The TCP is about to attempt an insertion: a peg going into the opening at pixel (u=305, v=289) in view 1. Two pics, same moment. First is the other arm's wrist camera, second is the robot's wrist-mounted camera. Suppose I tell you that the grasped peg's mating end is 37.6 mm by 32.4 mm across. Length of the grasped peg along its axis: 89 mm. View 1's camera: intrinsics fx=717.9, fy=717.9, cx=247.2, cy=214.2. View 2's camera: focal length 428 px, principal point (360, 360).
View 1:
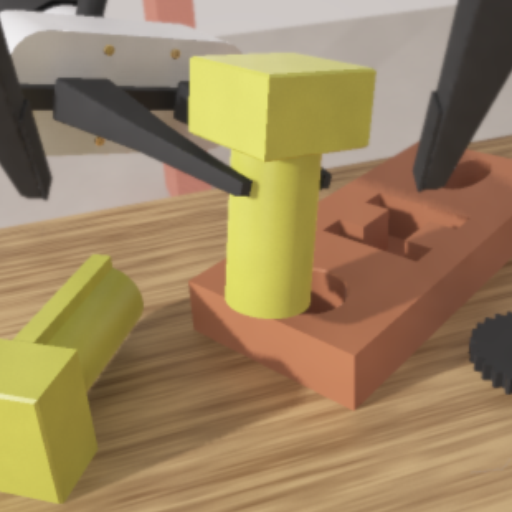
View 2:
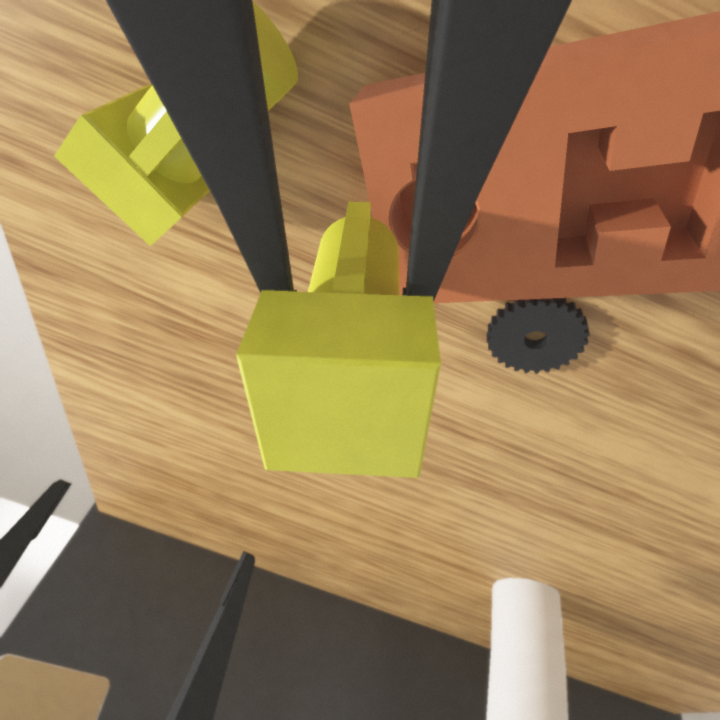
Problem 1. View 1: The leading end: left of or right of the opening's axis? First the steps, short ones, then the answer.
Leading end at (267, 299), opening at (305, 289)
Gap along the axis ≈ 13.1 mm
Pushed straight in, it lands at (269, 327)
Its miss has a component of 38.2 px left
Scale that way ≈ 2.47 px/mm
Offset = 38.2 / 2.47 = 15.5 mm
So: Left
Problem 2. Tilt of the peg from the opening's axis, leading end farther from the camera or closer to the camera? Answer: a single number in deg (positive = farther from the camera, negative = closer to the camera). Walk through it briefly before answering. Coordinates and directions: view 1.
If it were straight, the peg would be seen about 56° from end-on
It's seen about 64° from end-on
Its rear end leans 64 - 56 = 8° farther from the camera, so its leading end points closer to the camera
So: -8
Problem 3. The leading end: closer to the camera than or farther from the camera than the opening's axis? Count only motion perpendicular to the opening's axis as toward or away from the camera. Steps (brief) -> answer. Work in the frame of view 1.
View 1: leading end at (267, 299), opening at (305, 289)
View 2: leading end at (359, 253), opening at (433, 220)
Let g be the gap along the axis, d the offset away from view 1's camera, and s the offset to the right in view 1
s ≈ -15.5 mm
In view 1 it looks -3.1 mm out along the axis: 0.84 g + 0.54 d + 0.02 s = -3.1
In view 2 it looks 17.4 mm out along the axis: 0.45 g - 0.75 d + 0.49 s = 17.4
Solving: g = 13.1 mm, d = -25.5 mm
So: Closer
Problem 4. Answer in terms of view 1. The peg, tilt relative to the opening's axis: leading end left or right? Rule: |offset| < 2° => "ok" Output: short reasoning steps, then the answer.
Leading end at (267, 299)
50 mm back along its center line: (275, 173)
If it were straight, that would be at (260, 179)
The difference has a component of 14.6 px right
At about 2.81 px/mm, that's 14.6 / 2.81 = 5.2 mm
Its rear end leans asin(5.2 / 50) = 6° that way, so its leading end points left
So: Left
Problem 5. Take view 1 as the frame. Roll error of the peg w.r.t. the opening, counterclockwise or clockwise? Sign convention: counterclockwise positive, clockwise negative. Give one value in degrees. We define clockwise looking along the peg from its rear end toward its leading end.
-13
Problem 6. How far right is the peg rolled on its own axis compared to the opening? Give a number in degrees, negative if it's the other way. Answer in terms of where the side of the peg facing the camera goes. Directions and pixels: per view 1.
-13
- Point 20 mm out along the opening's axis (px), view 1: (304, 248)
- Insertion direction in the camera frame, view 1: [0.06, 0.89, 0.45]
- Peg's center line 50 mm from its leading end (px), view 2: (350, 330)
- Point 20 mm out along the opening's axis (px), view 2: (428, 246)
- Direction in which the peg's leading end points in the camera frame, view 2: [0.05, -0.68, 0.73]
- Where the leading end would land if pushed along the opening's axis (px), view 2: (365, 237)
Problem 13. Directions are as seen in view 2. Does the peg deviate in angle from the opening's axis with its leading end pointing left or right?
Left
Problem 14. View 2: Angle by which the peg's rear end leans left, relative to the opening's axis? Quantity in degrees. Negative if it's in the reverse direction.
-9
